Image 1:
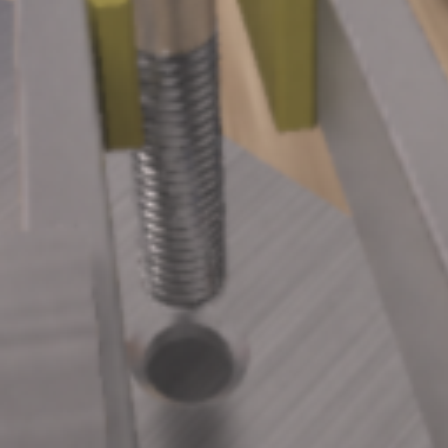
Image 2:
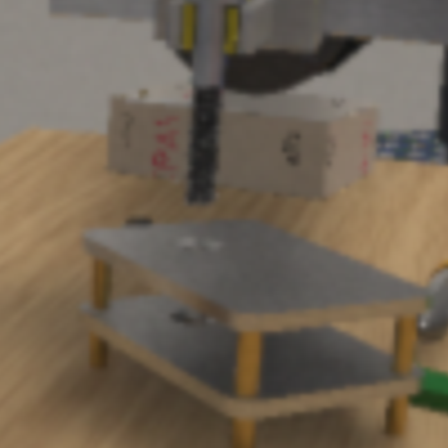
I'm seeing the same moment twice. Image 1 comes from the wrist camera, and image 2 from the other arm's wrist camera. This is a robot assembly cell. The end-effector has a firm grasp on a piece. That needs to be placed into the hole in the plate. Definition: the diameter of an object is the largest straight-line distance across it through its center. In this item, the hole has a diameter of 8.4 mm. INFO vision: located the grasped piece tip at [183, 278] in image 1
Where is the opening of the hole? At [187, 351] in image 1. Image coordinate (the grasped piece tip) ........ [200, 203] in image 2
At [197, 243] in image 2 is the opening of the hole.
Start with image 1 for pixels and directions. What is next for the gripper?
It's lined up and straight, so guide it straight in.
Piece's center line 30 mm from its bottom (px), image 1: [166, 8]
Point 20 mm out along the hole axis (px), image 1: [178, 194]
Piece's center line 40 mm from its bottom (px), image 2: [210, 37]
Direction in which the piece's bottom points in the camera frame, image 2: [-0.08, 0.94, 0.33]
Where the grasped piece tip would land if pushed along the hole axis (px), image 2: [197, 243]
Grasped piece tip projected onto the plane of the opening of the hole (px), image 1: [188, 352]
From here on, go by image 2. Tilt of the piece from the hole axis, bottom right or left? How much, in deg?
0.0°
